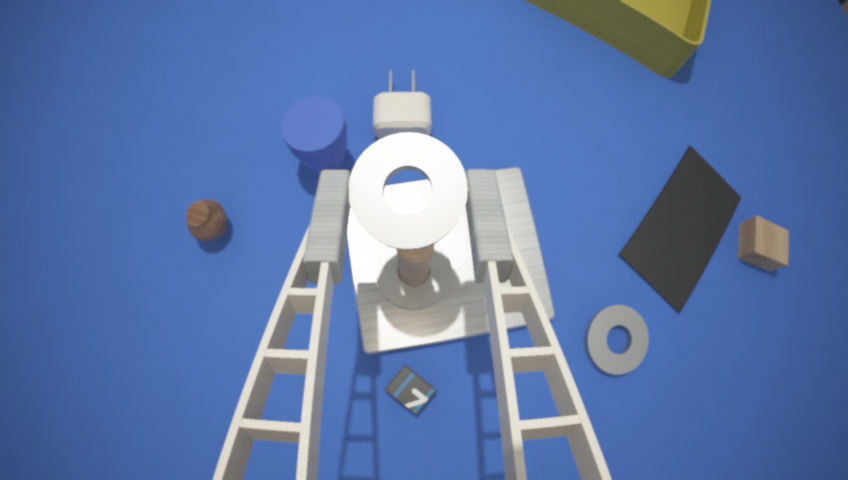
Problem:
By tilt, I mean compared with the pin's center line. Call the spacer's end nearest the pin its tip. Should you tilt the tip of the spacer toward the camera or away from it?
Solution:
toward
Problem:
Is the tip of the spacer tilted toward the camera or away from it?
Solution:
away
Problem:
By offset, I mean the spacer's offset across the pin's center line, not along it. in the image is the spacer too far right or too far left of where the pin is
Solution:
too far left
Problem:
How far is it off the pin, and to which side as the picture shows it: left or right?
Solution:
2.7 mm to the left
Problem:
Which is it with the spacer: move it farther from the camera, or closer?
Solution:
Move it closer to the camera, 11.5 mm.
